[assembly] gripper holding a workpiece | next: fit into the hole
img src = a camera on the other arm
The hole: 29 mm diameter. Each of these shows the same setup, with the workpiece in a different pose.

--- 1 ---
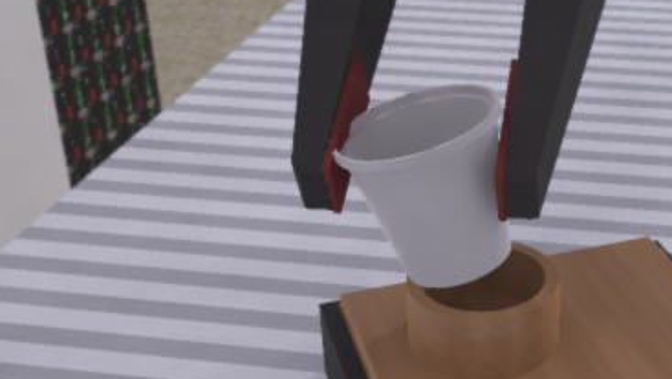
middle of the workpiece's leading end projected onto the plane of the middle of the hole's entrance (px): [460, 292]

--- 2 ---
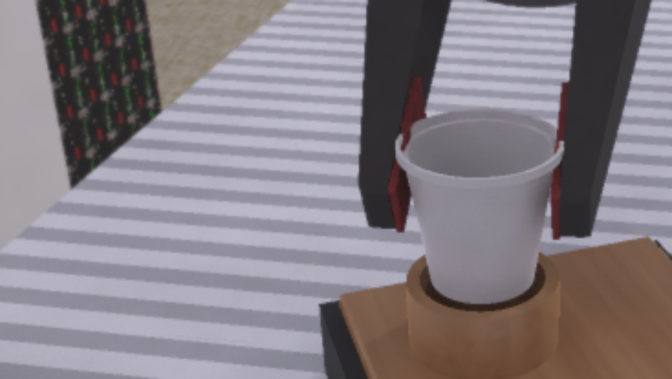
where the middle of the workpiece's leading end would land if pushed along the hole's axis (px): [482, 277]

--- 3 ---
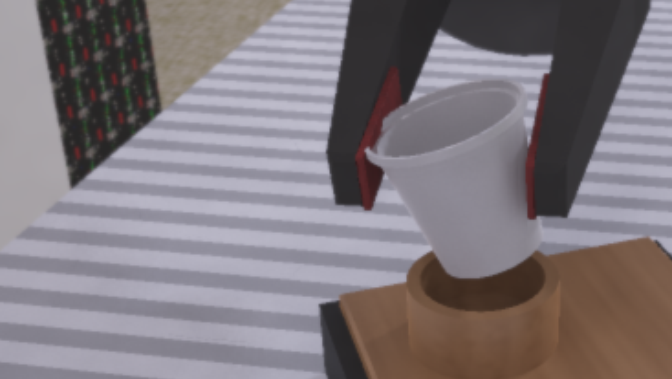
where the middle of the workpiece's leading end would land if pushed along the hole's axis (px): [493, 279]

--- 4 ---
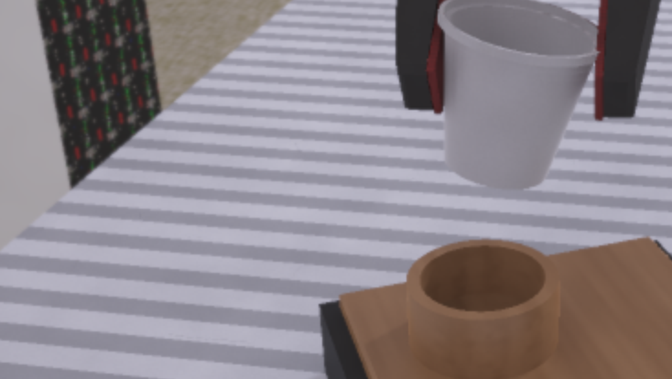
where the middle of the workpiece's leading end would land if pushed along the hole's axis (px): [497, 263]

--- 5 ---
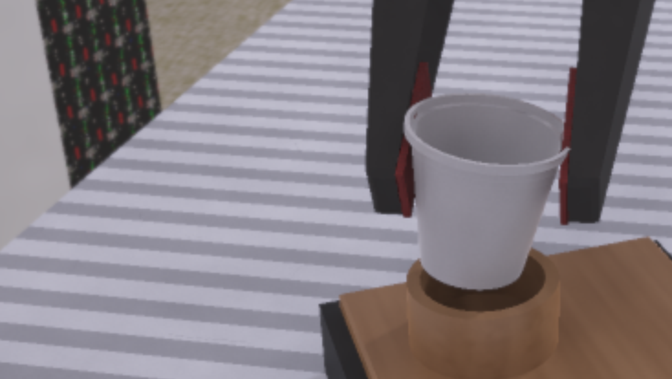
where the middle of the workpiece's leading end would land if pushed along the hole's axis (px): [471, 276]

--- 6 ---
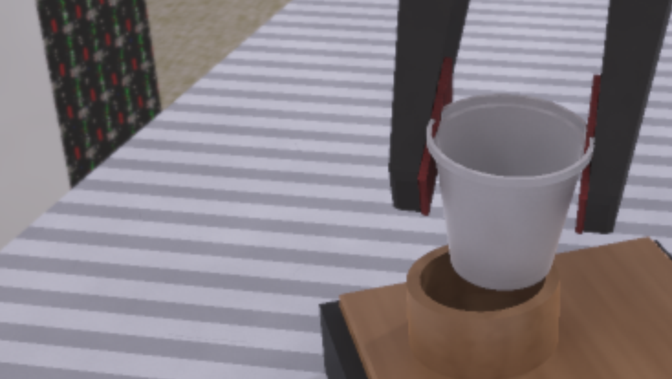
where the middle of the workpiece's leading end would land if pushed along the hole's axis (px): [501, 264]

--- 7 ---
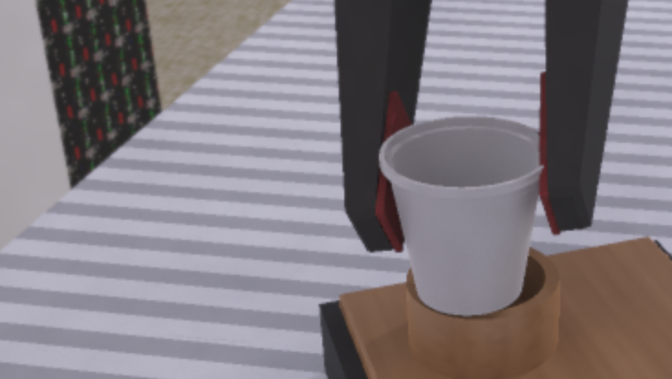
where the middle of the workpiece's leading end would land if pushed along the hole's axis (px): [469, 289]

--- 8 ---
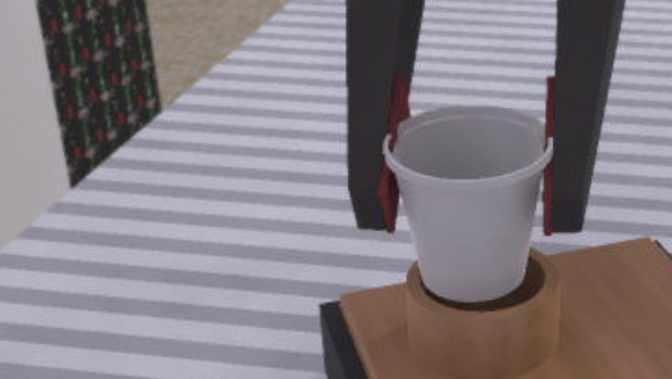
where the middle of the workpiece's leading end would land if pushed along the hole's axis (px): [473, 276]
